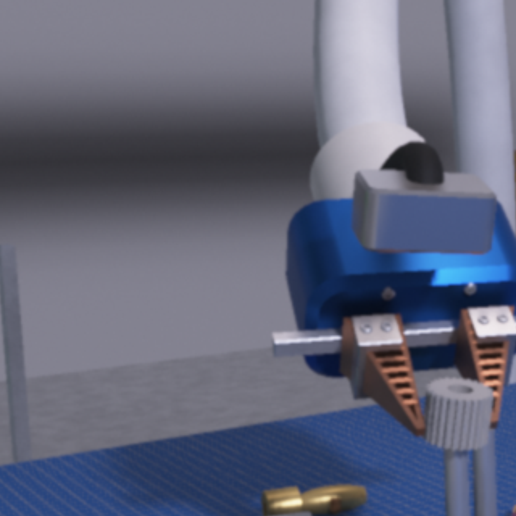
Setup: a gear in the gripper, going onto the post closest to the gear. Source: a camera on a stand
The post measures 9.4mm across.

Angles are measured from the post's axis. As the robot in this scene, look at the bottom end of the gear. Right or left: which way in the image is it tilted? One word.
left
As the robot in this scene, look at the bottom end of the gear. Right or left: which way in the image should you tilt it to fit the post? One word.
right
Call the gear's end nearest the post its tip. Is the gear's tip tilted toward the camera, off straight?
No.
